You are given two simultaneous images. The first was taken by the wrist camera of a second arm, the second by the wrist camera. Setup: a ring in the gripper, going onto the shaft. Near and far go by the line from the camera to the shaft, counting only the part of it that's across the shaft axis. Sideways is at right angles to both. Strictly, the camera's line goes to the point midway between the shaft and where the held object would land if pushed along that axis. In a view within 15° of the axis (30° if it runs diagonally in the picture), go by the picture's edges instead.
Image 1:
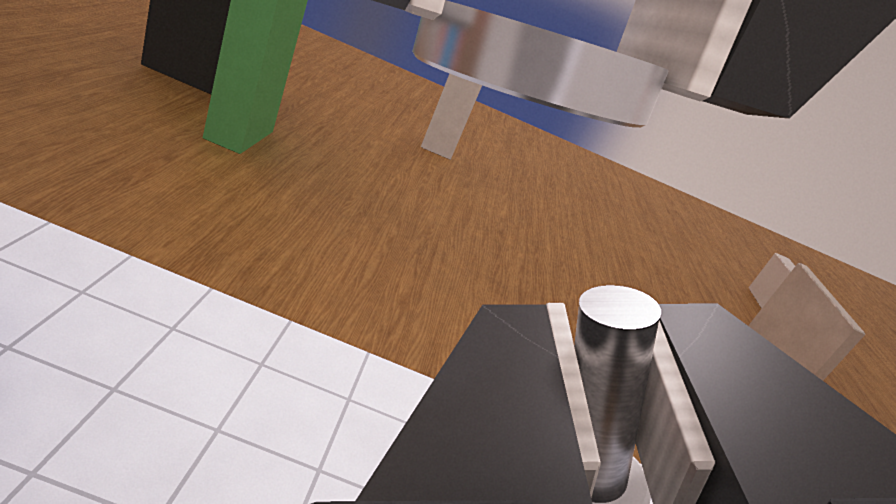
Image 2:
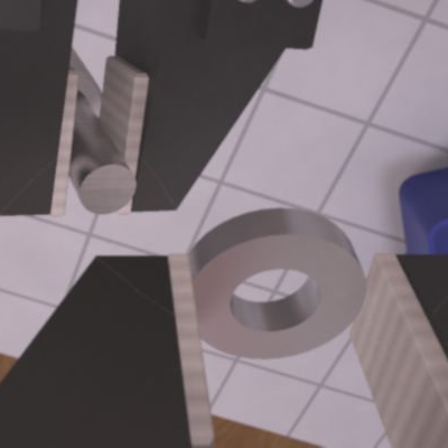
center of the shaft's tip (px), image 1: [619, 305]
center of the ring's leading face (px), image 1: [528, 89]
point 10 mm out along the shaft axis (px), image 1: [633, 216]
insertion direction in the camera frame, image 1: [0.00, 0.89, 0.46]
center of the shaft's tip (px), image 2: [108, 190]
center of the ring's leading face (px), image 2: [267, 272]
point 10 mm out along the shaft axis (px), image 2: [131, 233]
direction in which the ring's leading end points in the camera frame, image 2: [0.00, -0.59, 0.81]
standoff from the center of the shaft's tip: 22.8 mm
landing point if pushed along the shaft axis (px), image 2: [187, 167]
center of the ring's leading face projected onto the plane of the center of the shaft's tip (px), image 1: [513, 326]
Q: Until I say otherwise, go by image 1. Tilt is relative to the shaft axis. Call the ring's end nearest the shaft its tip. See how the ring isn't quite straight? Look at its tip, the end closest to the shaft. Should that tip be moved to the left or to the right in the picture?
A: Right
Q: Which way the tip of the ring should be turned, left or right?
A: It should be turned to the right.
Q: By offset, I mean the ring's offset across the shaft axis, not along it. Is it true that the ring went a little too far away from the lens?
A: No
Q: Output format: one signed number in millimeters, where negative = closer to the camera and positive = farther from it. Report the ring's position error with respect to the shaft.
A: -6.1
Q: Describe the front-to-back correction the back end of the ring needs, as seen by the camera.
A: Leaning toward the camera
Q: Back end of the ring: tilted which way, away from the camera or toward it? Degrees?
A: Away from the camera, 10°
